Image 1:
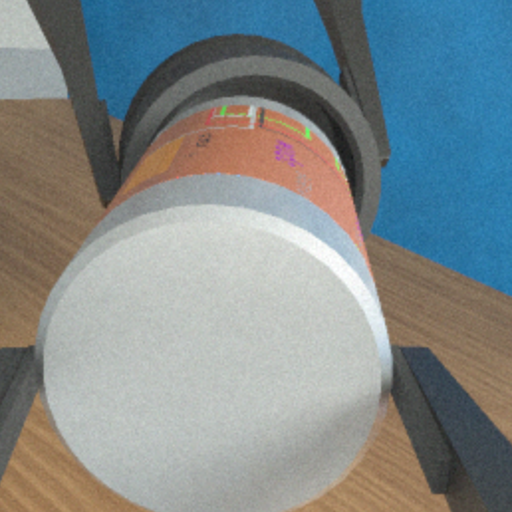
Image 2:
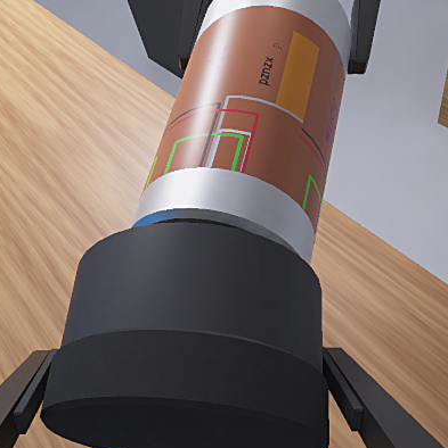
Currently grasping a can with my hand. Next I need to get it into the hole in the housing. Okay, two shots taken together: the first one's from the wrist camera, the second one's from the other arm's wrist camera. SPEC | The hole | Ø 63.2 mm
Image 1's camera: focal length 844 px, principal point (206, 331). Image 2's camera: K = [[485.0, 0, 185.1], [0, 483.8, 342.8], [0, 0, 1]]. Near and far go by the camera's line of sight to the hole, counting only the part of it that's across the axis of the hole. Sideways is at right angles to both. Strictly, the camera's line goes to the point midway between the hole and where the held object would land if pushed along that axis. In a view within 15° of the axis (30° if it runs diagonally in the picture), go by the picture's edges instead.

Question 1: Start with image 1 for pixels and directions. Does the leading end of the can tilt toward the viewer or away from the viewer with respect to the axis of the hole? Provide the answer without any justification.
Away

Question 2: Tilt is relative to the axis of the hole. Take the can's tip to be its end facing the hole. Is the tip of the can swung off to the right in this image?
Yes.

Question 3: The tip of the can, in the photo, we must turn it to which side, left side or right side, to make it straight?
left

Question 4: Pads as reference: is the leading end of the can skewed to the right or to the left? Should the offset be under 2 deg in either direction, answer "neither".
Right
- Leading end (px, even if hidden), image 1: (240, 204)
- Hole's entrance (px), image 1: (252, 192)
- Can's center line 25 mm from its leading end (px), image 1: (236, 231)
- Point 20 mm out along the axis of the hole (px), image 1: (260, 212)
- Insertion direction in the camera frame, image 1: [-0.07, -0.42, 0.91]
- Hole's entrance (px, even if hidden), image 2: (197, 296)
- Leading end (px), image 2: (212, 272)
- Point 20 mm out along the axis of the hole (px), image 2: (202, 244)
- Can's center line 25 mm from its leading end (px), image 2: (229, 211)
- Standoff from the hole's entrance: 9.4 mm
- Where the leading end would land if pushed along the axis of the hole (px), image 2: (210, 297)
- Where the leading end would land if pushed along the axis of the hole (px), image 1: (237, 195)
